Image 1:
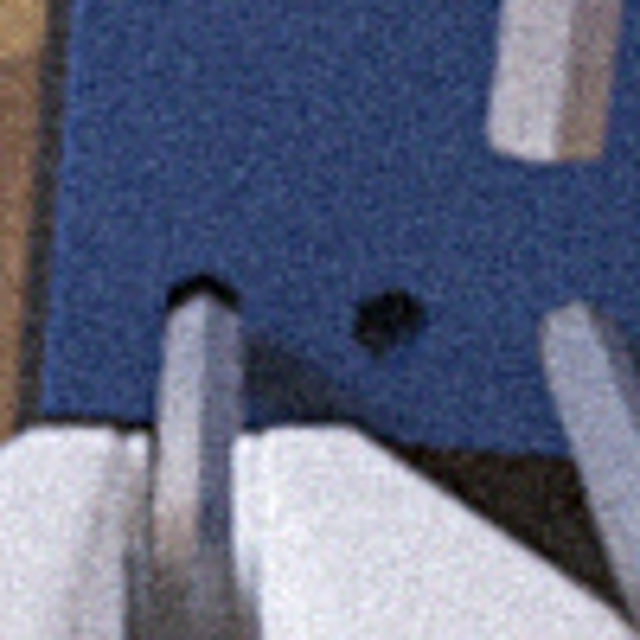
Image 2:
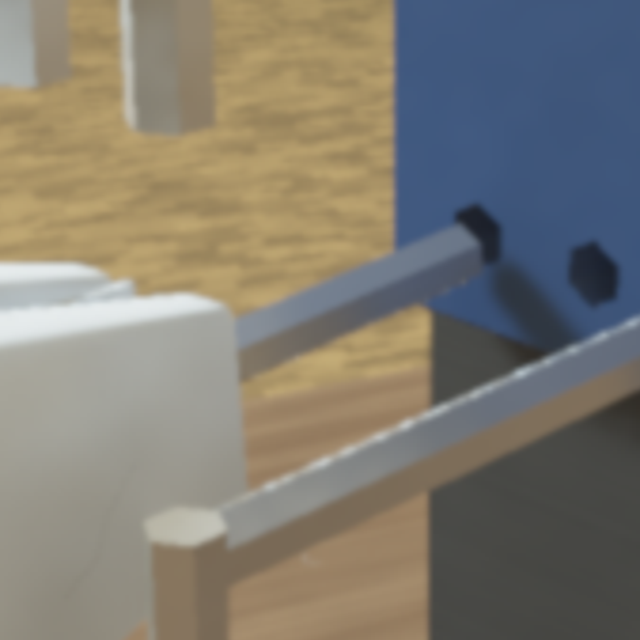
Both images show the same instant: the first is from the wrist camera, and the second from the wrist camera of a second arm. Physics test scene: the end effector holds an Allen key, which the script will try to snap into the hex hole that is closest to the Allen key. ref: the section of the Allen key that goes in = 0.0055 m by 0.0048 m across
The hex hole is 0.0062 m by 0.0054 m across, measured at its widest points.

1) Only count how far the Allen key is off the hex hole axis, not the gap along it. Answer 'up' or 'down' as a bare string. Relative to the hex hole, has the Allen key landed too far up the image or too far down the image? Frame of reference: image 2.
down
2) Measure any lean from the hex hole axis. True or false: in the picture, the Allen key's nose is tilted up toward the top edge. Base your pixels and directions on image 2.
True
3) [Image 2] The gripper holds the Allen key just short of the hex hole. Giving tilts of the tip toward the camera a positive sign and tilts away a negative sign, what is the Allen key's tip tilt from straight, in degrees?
+2.0°
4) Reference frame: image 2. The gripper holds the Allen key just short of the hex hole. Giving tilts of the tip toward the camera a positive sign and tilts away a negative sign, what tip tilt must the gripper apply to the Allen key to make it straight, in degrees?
-2.0°
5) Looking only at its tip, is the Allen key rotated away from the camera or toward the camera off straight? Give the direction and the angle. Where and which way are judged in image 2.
Toward the camera, 2.0°
